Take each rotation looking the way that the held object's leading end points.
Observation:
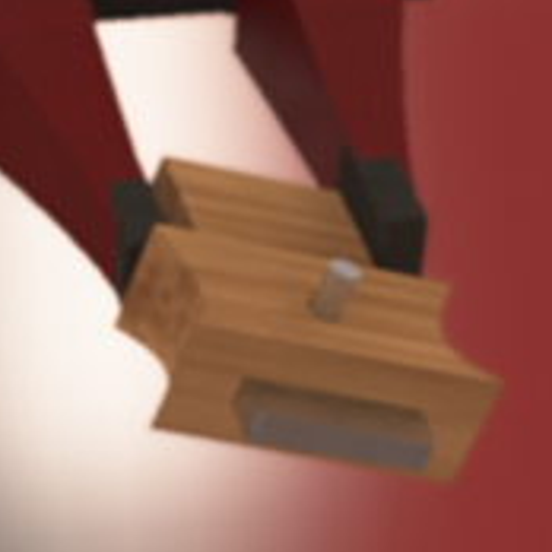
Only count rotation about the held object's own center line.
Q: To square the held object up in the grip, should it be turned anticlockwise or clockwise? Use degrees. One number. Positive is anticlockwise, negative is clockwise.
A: -19
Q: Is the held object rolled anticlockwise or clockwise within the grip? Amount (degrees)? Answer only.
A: 19° anticlockwise
